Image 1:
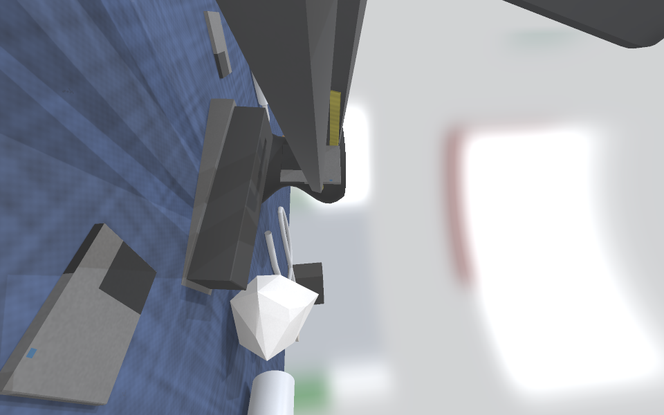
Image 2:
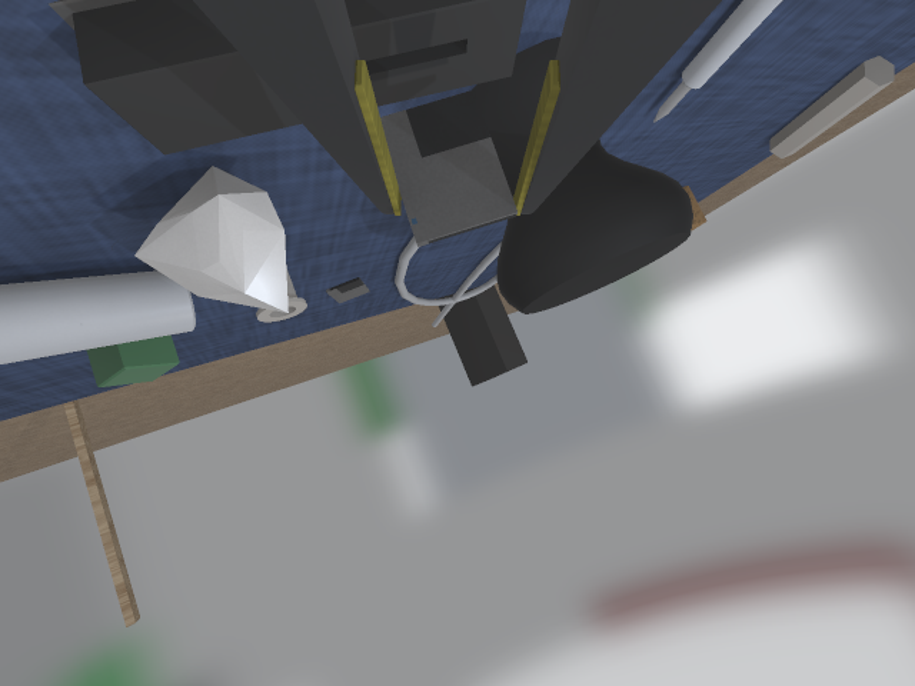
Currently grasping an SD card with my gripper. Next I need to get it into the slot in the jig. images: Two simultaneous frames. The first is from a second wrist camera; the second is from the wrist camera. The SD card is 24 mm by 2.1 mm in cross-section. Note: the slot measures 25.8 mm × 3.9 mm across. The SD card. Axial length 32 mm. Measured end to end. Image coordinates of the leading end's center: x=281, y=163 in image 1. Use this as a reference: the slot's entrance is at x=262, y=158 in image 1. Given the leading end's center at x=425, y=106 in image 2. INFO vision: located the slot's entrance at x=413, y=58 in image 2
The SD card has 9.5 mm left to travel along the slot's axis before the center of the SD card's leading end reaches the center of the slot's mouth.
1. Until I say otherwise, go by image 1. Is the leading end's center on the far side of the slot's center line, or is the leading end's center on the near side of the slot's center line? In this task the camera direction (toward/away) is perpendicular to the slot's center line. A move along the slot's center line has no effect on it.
far side
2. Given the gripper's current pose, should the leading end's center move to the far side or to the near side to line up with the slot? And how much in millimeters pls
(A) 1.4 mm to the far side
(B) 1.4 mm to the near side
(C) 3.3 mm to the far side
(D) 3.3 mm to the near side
D
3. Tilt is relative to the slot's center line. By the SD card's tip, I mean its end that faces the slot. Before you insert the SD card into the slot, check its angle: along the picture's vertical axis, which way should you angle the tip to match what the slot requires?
Up
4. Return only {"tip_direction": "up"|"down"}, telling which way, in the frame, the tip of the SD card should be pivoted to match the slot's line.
{"tip_direction": "up"}
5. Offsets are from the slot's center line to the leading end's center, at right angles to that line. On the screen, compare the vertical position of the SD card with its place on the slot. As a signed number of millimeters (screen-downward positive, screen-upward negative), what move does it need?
-2.2 mm
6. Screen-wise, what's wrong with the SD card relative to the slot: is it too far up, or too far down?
It's too far down on the screen.
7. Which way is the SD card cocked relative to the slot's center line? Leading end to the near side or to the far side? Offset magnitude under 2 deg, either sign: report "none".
near side
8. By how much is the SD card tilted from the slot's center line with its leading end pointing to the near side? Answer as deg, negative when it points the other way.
3
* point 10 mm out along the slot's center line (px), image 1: x=281, y=159
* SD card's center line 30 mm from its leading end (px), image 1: x=336, y=164
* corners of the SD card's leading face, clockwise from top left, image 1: x=282, y=144, x=283, y=146, x=280, y=183, x=279, y=181
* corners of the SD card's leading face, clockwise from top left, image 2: x=375, y=117, x=473, y=88, x=473, y=95, x=377, y=123
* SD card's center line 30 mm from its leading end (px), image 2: x=465, y=222
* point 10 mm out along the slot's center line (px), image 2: x=423, y=96
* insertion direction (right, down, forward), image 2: [-0.26, -0.96, 0.13]
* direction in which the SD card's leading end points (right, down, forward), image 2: [-0.31, -0.94, 0.11]
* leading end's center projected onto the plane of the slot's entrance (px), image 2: x=415, y=71
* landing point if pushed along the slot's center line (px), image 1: x=264, y=162
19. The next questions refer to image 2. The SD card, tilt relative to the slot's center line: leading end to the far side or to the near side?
near side
